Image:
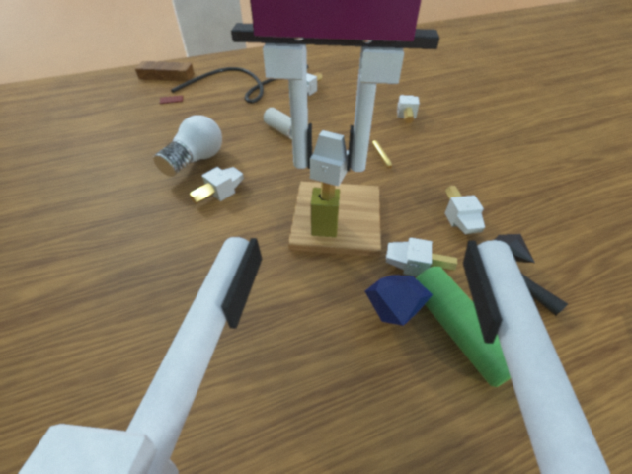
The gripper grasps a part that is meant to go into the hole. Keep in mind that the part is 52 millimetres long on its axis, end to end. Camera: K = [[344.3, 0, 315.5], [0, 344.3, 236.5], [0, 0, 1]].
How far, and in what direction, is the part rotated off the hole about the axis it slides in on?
16.6 degrees clockwise

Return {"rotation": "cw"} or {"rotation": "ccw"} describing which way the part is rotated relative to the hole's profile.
{"rotation": "cw"}

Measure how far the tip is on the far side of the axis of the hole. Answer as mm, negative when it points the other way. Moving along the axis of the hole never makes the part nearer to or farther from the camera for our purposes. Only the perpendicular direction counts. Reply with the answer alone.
-0.4

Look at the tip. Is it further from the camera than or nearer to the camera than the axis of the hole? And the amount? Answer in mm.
0.4 mm nearer

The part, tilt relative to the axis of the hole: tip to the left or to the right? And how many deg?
1.4° left

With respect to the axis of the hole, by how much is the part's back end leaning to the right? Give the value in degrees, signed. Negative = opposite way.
1.4

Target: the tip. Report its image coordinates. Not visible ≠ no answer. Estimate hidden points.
(327, 196)

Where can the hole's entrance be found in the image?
(325, 196)

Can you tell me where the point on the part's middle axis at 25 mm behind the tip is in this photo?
(329, 169)

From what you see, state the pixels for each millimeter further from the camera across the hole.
0.9

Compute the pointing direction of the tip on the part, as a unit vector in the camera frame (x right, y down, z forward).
[-0.03, 0.67, 0.74]

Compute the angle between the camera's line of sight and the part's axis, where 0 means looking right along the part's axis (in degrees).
49.3

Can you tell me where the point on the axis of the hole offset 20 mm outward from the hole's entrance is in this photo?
(326, 175)

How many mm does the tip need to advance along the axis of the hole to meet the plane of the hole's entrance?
0.3 mm

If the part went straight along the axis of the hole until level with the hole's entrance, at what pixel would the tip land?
(327, 196)

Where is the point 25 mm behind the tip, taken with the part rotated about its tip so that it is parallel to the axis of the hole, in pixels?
(328, 170)
